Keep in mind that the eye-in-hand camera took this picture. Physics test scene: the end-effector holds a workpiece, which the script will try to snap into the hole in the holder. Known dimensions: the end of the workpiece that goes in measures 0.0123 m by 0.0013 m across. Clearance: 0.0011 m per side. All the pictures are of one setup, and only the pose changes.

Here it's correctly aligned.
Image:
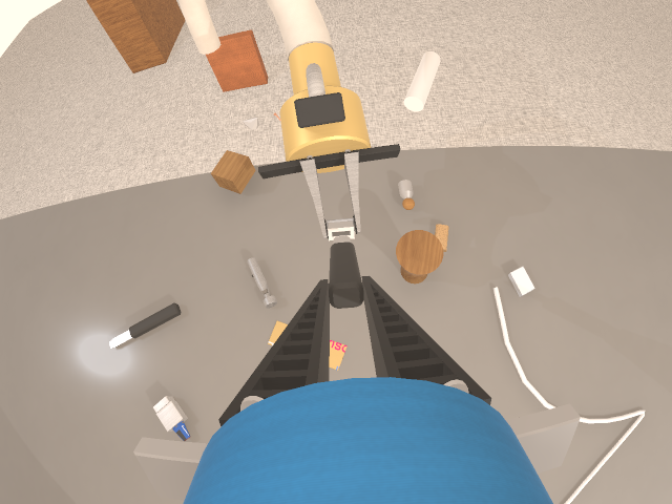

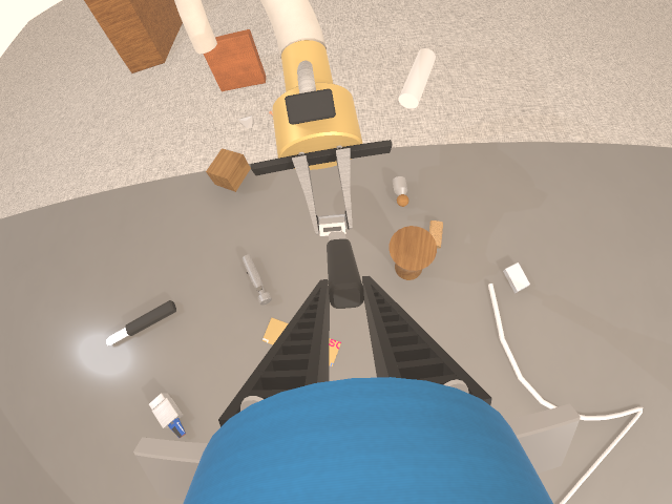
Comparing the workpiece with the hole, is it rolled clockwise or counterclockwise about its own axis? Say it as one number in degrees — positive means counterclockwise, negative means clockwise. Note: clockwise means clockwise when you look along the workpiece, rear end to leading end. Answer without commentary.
0

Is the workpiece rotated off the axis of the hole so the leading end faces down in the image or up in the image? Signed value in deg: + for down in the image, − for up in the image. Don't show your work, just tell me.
-2
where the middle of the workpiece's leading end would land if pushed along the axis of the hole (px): [336, 228]
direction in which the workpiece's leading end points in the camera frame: [-0.03, -0.30, 0.95]

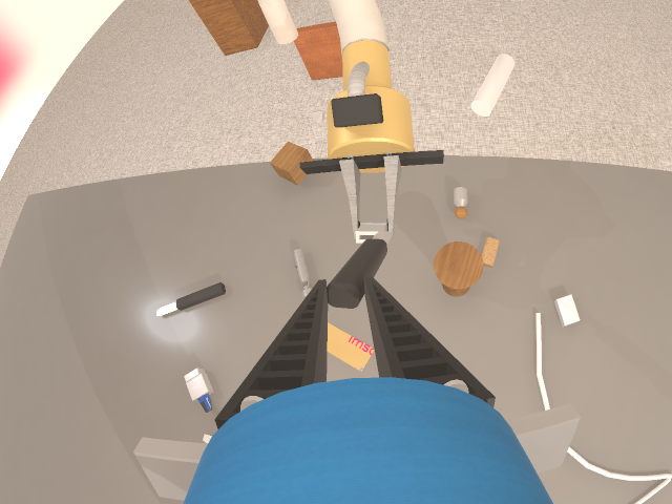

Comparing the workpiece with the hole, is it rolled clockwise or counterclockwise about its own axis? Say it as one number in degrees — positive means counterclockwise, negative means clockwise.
1

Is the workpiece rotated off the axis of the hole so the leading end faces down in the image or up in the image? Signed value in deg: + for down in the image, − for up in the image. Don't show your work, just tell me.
-2
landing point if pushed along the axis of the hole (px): [387, 230]
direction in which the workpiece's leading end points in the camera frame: [0.31, -0.30, 0.90]
